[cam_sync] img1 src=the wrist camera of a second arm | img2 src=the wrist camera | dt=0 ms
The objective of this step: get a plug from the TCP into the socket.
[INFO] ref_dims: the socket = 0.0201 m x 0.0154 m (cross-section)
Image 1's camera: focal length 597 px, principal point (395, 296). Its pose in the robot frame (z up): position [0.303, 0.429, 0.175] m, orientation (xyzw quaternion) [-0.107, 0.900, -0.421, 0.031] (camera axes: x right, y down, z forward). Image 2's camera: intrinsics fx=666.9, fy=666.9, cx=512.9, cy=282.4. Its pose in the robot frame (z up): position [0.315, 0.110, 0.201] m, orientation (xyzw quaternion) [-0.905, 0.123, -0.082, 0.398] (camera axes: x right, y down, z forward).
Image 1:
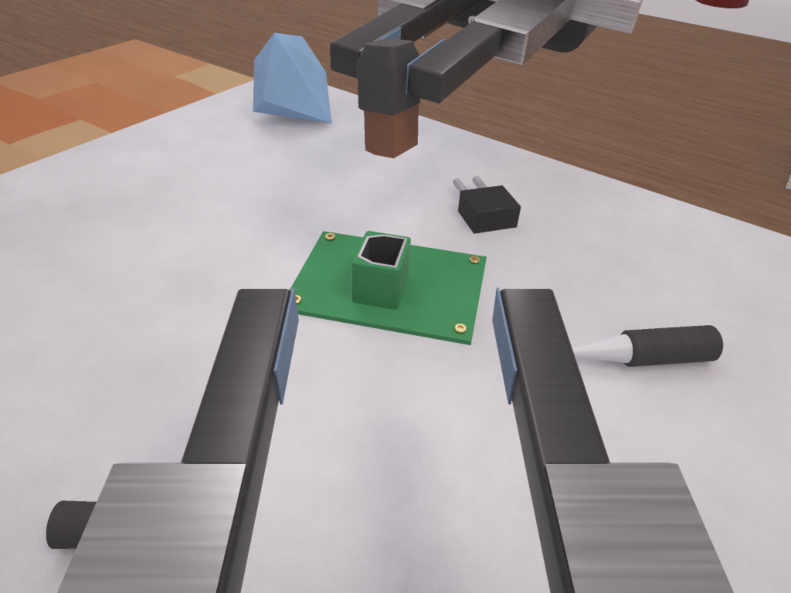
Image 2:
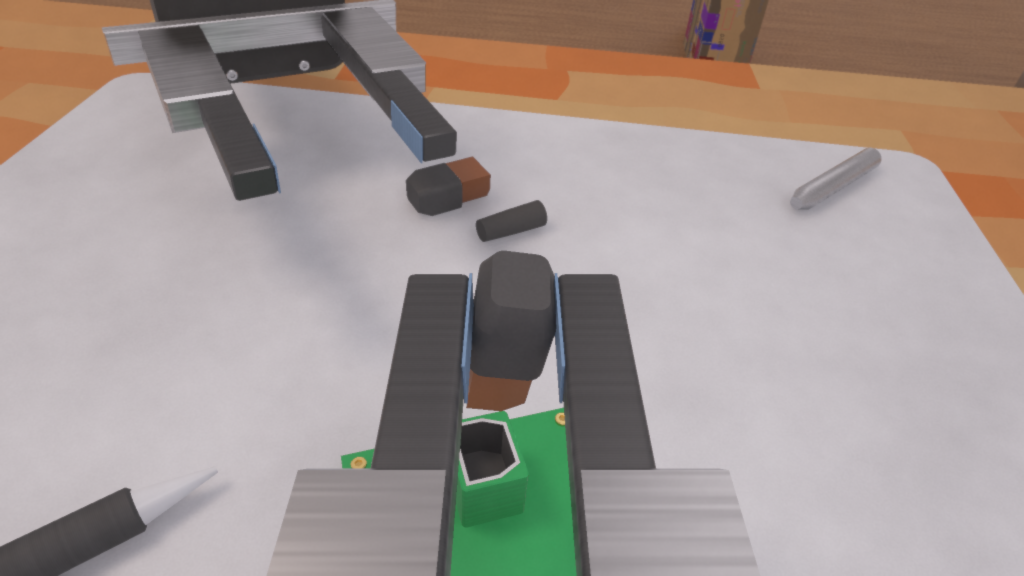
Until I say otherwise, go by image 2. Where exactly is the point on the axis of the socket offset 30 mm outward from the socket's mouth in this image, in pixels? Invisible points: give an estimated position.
(488, 386)

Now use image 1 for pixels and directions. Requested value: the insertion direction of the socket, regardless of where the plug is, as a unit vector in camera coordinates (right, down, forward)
[-0.03, 0.76, 0.64]

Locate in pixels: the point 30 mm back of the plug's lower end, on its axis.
(389, 68)

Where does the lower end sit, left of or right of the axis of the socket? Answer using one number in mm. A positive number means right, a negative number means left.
2.0

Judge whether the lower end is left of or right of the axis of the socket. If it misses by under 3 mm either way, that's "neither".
neither

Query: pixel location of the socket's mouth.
(382, 249)

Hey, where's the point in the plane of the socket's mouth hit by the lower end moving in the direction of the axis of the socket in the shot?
(387, 239)

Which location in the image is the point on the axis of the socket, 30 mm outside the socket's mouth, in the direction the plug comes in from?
(383, 188)

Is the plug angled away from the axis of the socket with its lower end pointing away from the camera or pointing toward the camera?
toward

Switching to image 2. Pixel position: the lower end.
(496, 378)

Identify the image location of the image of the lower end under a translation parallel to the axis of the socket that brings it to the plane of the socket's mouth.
(491, 470)

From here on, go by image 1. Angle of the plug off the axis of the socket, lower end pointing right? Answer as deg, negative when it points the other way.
2

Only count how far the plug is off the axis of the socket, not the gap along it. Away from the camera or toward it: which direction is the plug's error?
Away from the camera.

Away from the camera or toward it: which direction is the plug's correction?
Toward the camera.

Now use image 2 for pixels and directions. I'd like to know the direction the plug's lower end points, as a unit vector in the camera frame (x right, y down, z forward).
[-0.15, 0.65, 0.74]

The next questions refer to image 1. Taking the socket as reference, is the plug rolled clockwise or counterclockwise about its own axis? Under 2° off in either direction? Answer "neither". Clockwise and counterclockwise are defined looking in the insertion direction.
clockwise

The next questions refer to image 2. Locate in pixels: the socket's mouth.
(485, 448)

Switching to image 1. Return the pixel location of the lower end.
(389, 148)

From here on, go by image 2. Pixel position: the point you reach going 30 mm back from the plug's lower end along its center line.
(514, 305)

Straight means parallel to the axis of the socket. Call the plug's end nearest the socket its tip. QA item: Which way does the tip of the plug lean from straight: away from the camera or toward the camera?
The tip leans 7° away from the camera.

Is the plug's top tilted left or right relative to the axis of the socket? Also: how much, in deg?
right, 6°

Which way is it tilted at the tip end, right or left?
left

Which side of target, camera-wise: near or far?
Near.

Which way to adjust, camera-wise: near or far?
Far.
